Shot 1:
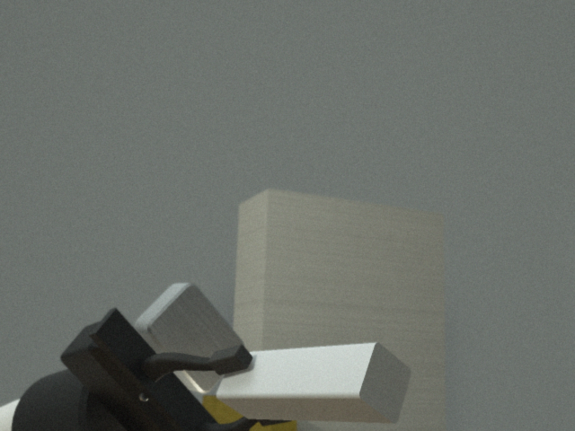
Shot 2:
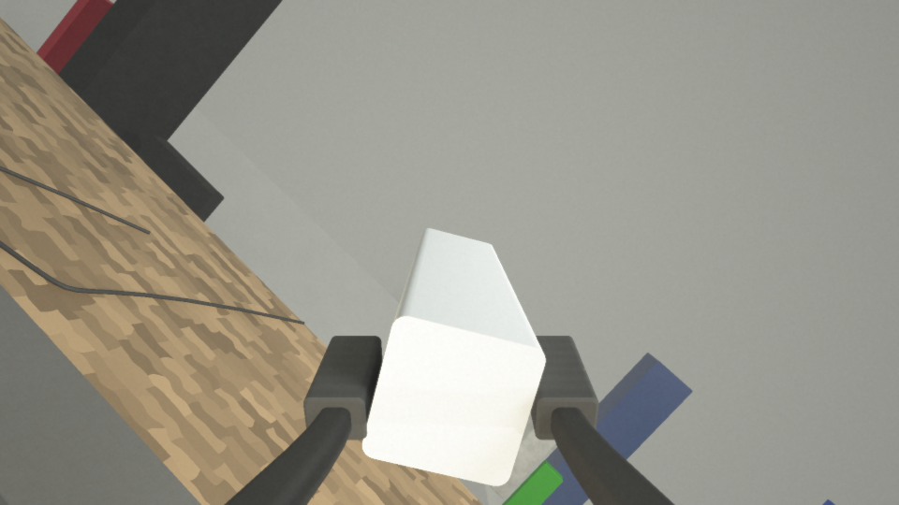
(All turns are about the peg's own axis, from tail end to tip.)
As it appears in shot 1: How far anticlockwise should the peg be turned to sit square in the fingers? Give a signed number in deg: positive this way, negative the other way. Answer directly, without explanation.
-15
